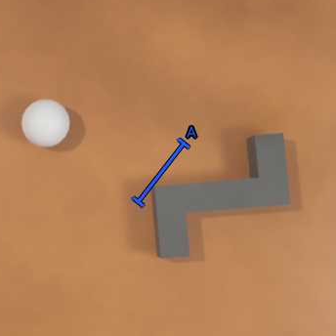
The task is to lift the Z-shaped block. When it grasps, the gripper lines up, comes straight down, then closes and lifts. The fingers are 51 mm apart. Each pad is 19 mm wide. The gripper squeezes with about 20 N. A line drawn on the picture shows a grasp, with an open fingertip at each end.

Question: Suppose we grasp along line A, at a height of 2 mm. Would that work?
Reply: No
